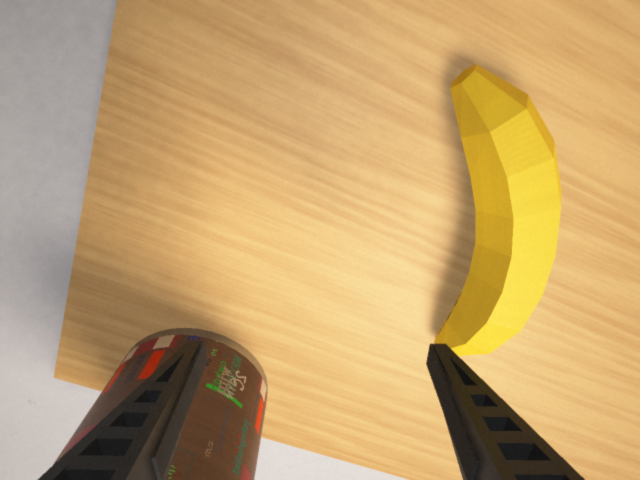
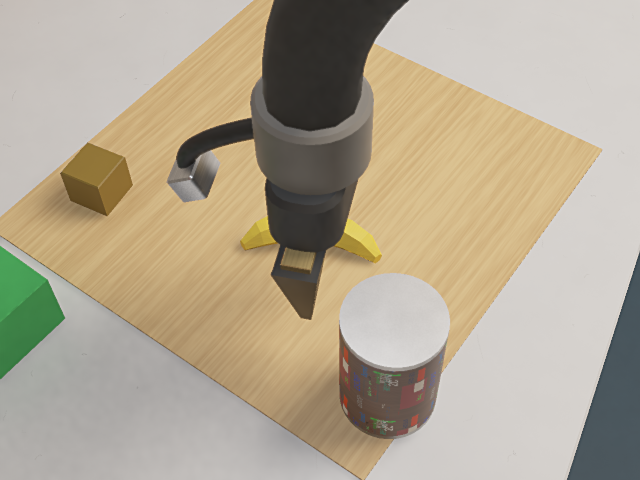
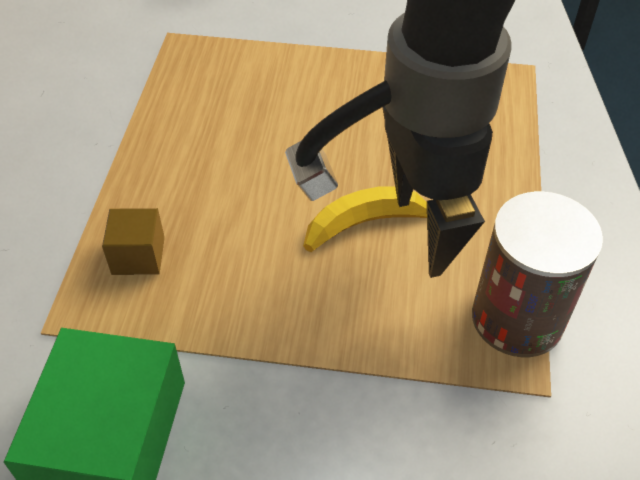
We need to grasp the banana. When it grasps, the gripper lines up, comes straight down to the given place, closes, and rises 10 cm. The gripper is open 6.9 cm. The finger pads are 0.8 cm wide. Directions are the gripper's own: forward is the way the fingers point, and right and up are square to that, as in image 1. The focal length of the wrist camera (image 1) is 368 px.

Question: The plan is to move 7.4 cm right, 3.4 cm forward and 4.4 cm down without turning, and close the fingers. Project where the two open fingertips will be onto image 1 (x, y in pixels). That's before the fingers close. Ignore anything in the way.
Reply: (405, 376) and (559, 377)

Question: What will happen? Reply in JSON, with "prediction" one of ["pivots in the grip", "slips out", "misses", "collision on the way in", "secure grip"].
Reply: {"prediction": "misses"}
